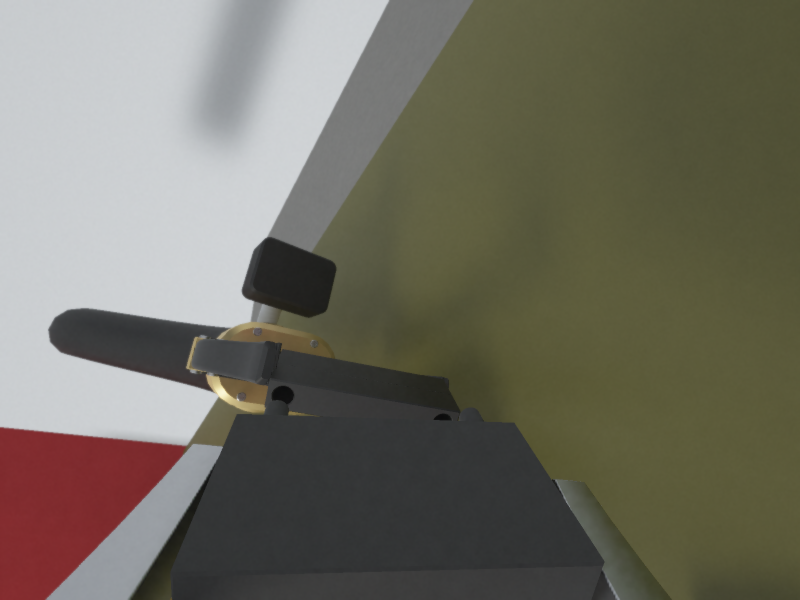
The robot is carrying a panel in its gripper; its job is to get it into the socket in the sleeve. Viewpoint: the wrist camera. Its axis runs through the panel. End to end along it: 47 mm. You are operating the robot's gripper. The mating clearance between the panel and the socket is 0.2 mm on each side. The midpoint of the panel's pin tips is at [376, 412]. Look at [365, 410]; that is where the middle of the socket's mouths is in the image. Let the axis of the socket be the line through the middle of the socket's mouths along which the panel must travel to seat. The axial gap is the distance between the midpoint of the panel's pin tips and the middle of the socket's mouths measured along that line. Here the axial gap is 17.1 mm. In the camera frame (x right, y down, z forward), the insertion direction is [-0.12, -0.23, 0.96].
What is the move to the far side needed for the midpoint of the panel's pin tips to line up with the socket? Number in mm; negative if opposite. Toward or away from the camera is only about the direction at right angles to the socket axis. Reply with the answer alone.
8

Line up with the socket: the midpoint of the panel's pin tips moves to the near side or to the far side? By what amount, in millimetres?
Far side, 8 mm

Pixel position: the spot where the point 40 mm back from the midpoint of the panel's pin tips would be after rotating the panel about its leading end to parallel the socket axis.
[394, 538]

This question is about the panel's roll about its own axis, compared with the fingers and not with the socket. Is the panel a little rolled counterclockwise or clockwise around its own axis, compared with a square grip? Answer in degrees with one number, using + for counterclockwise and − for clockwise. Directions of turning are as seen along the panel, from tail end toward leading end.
0.2

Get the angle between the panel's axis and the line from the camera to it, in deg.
33.5°

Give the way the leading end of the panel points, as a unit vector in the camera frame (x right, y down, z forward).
[-0.13, -0.31, 0.94]

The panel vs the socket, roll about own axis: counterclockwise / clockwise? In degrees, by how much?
Counterclockwise, 7.7°

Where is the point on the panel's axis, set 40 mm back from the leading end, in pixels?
[395, 555]

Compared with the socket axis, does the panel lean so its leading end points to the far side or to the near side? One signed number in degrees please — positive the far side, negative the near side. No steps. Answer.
-4.8

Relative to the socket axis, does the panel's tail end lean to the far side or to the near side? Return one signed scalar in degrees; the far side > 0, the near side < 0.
4.8

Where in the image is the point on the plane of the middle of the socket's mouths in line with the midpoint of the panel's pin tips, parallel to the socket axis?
[372, 382]
